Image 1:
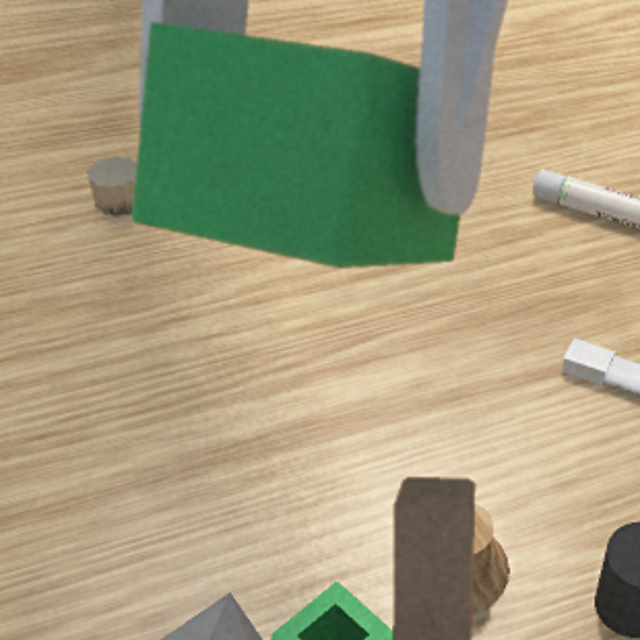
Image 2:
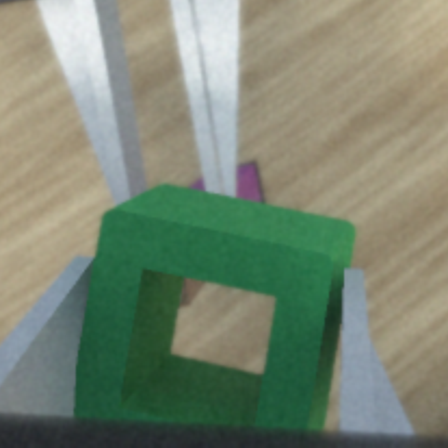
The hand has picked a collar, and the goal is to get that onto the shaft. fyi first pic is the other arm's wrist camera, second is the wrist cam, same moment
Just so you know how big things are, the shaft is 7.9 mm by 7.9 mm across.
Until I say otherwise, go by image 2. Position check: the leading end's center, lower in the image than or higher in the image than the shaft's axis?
Higher
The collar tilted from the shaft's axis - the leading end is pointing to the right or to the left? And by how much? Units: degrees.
Right, 7°
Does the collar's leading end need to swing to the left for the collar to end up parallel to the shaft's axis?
Yes
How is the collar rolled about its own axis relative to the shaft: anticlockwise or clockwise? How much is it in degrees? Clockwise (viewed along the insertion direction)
Clockwise, 22°
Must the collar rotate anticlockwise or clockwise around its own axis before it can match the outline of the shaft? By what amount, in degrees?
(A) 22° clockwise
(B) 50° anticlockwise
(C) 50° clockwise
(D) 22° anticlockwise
D
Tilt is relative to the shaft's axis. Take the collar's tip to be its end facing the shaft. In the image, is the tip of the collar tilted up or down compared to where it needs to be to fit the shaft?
up
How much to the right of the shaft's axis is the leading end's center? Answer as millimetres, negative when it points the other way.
13.6
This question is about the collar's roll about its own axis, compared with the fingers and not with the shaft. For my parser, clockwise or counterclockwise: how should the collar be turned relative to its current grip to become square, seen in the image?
counterclockwise
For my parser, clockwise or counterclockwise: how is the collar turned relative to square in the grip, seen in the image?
clockwise
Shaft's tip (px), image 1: [436, 486]
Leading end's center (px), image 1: [301, 243]
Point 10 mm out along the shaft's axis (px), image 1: [437, 392]
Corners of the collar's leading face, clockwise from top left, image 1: [125, 221], [272, 223], [457, 262], [340, 269]
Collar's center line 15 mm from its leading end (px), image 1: [321, 89]
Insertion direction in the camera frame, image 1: [-0.03, 0.98, 0.21]
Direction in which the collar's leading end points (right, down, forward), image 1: [-0.16, 0.97, 0.19]
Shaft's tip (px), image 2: [154, 283]
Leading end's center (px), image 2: [238, 305]
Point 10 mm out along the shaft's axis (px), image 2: [141, 298]
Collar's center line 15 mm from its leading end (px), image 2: [204, 343]
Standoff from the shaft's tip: 24.7 mm
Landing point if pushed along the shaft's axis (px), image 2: [256, 267]
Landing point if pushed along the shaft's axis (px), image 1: [304, 480]
